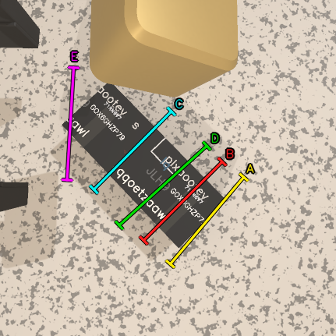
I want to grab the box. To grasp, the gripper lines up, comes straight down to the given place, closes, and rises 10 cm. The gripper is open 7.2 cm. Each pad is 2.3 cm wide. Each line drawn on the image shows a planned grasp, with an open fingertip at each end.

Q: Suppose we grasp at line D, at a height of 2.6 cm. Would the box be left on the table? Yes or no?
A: No
